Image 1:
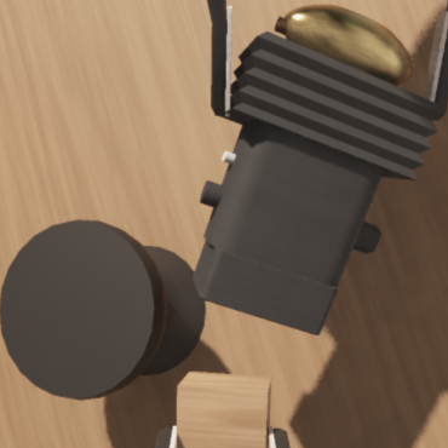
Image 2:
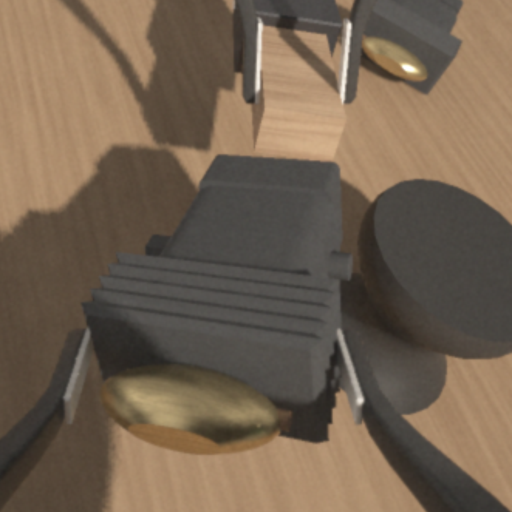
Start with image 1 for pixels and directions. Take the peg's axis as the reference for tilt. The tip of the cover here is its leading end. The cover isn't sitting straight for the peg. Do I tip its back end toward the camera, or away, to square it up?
Away

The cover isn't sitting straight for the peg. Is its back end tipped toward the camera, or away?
Toward

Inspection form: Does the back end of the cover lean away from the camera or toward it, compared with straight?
The back end leans 4° toward the camera.

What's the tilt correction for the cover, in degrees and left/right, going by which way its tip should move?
18° right

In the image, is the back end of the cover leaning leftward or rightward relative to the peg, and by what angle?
Rightward, 18°

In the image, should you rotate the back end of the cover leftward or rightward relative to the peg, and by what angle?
Leftward, 18°

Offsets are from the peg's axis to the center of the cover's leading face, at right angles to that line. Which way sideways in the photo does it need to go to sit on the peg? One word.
left

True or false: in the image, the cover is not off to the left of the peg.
True

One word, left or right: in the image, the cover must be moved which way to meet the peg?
left

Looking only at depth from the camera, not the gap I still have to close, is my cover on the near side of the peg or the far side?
It's on the far side.

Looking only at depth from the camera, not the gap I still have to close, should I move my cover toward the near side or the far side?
Toward the near side.

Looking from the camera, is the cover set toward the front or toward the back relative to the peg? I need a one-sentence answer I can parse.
It is set toward the back.
